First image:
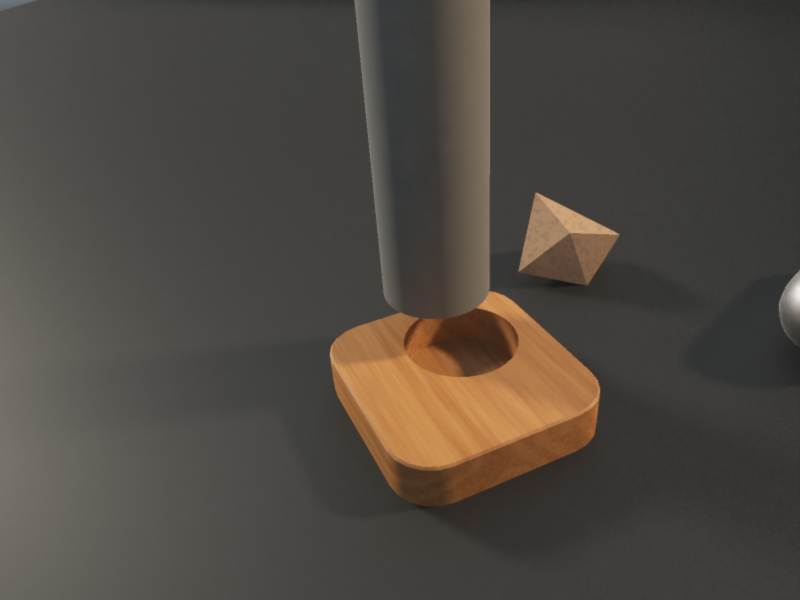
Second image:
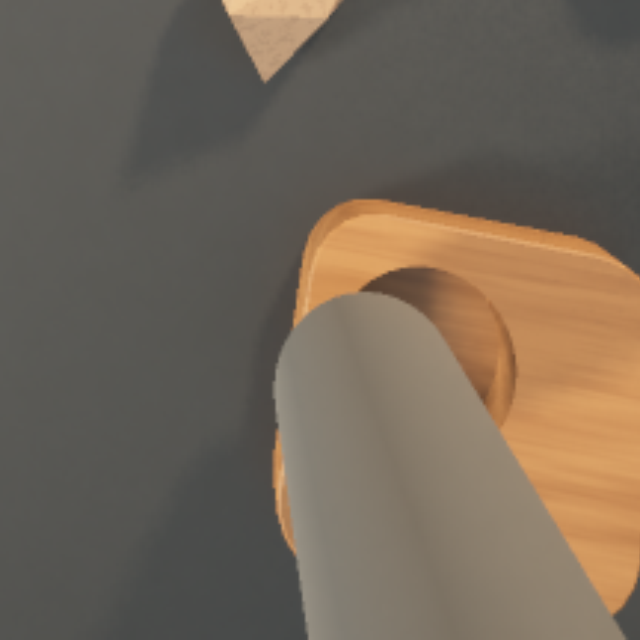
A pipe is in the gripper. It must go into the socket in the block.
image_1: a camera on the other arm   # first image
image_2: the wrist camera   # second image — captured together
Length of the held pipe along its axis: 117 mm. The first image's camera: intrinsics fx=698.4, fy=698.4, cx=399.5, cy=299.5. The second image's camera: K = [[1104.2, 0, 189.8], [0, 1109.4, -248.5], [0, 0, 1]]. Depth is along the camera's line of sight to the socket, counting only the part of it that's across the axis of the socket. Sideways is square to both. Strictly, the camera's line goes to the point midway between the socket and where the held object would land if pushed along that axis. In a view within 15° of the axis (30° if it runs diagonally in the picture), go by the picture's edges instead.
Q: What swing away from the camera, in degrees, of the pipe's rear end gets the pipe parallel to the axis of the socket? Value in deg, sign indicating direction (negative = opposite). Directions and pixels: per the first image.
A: 0

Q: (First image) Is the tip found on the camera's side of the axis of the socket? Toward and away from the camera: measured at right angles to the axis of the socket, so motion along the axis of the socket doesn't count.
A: no

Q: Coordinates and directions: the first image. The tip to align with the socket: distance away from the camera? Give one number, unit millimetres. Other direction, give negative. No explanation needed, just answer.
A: -9

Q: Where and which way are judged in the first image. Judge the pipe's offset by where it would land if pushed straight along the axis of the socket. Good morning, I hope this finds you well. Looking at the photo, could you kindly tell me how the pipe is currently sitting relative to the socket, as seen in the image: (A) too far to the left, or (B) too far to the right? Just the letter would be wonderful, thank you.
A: A

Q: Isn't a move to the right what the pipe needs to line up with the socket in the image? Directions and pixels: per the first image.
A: Yes
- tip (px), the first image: [436, 288]
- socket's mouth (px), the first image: [460, 339]
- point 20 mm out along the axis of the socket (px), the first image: [459, 280]
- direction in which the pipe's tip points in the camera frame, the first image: [0.07, 0.82, 0.56]
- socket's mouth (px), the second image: [422, 366]
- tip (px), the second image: [367, 391]
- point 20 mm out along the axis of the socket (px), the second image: [446, 414]
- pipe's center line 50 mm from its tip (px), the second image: [425, 556]
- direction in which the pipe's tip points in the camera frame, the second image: [0.02, 0.18, 0.98]
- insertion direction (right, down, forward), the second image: [0.02, 0.18, 0.98]
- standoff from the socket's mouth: 12 mm
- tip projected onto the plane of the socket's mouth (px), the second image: [357, 365]
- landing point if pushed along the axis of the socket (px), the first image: [437, 321]
